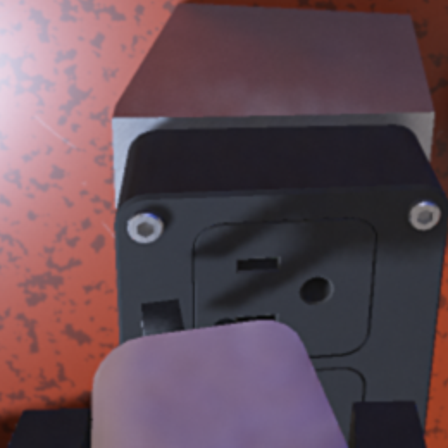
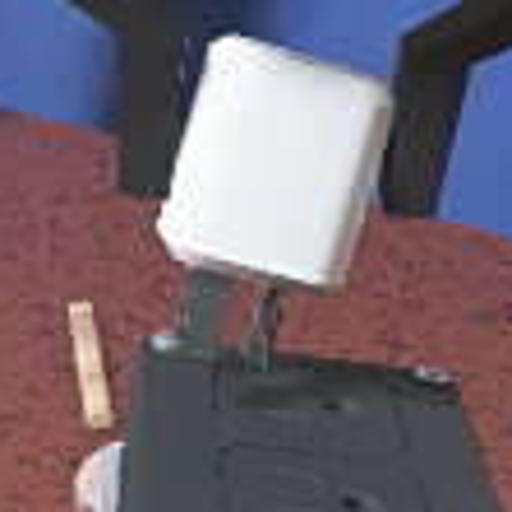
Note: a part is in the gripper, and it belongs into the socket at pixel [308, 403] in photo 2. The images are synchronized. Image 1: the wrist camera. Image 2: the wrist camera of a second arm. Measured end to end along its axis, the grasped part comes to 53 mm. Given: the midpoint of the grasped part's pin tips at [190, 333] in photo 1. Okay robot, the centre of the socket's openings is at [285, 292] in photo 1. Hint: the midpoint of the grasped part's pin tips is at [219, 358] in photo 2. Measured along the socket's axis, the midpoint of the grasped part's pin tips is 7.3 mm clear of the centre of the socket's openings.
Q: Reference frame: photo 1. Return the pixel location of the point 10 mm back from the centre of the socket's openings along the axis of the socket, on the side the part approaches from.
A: [290, 328]

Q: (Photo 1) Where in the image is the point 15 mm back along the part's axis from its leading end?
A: [200, 382]

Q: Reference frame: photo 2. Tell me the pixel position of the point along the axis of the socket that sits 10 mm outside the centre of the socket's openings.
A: [318, 352]

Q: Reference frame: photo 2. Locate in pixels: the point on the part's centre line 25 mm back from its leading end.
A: [260, 220]

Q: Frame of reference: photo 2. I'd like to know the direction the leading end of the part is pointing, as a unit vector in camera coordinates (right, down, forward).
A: [-0.29, 0.94, 0.15]

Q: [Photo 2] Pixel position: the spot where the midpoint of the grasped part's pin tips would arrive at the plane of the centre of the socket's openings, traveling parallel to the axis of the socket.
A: [212, 396]

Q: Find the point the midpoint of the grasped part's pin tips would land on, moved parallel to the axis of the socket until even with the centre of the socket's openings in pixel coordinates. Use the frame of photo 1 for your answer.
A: [191, 306]

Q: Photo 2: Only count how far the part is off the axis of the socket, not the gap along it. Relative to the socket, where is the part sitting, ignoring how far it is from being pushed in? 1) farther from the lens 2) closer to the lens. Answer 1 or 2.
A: 2

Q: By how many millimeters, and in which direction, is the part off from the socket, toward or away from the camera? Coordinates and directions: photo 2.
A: 4.3 mm toward the camera

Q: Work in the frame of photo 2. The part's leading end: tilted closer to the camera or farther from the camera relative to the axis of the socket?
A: Closer

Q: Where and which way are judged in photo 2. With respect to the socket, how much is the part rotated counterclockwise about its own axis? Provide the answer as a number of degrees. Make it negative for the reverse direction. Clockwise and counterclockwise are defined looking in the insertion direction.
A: 0

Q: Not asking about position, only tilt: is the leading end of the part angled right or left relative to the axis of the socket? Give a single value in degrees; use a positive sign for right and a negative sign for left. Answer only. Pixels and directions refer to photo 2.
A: -6

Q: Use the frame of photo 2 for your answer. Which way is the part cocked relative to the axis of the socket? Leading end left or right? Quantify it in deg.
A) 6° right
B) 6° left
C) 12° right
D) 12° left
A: B

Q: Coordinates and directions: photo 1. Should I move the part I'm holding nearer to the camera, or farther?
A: I should move it nearer.

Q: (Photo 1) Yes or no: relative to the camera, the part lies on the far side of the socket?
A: Yes
